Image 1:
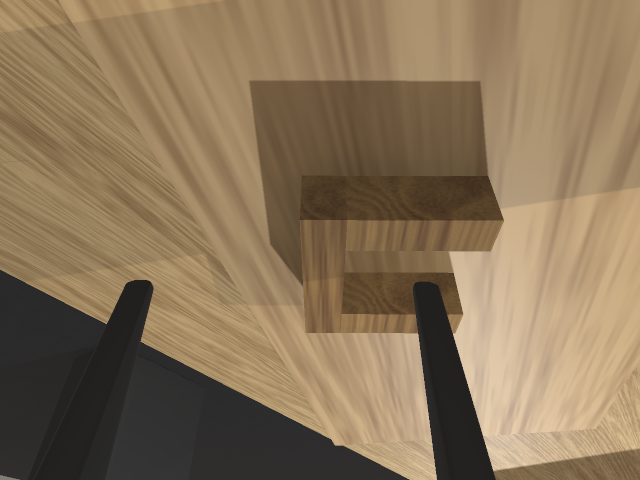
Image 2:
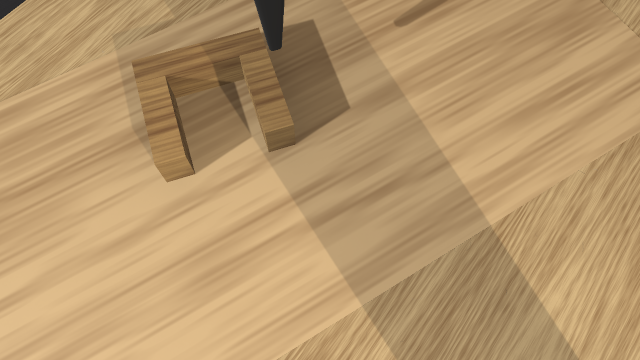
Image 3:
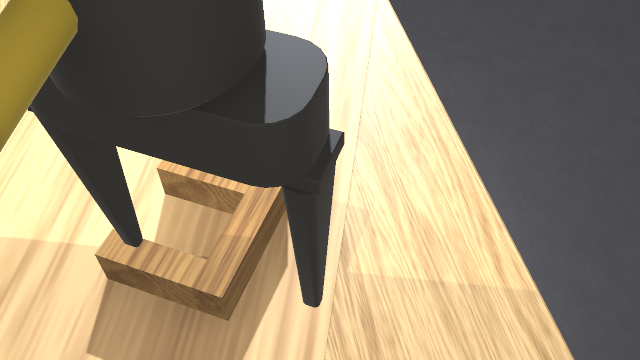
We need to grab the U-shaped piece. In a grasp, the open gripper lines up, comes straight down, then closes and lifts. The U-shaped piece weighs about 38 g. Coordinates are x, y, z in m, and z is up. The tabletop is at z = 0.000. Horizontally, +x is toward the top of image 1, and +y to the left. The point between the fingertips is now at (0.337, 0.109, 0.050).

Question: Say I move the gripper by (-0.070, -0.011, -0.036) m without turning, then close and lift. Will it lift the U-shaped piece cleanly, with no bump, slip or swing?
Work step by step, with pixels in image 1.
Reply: Open fingertips: (238, 310) and (404, 311)
Their height above the table: 0.014 m
Way in: a finger hits the U-shaped piece at (407, 324).
Answer: No.
